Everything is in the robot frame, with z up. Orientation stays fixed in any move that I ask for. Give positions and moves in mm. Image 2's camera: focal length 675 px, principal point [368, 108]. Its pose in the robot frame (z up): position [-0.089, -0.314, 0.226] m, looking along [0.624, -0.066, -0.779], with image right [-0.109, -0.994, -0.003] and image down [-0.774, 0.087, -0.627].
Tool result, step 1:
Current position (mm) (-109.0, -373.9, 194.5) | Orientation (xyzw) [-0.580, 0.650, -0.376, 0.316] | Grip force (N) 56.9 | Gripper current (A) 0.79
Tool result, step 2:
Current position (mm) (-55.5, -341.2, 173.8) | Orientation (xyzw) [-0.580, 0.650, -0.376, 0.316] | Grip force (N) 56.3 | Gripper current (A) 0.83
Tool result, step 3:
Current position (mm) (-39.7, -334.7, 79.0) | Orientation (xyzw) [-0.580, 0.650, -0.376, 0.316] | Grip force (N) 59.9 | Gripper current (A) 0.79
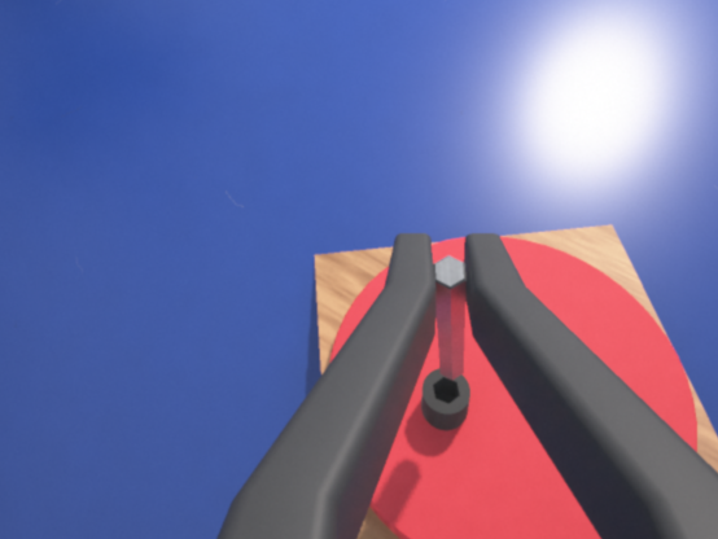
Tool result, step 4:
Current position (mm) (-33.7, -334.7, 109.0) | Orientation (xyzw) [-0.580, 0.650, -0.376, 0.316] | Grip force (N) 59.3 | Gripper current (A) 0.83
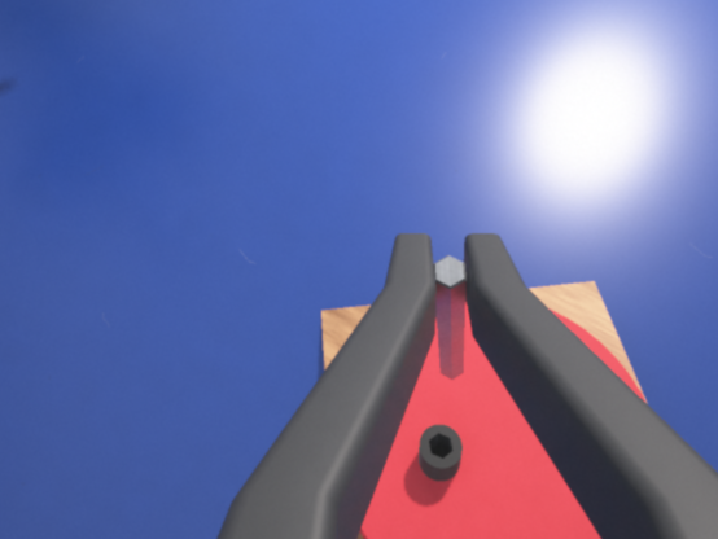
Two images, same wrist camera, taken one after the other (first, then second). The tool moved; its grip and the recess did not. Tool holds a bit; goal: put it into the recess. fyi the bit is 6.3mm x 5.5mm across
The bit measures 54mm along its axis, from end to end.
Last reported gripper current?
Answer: 0.83 A

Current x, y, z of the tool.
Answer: (-33.7, -334.7, 109.0)

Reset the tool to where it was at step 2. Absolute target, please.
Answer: (-55.5, -341.2, 173.8)
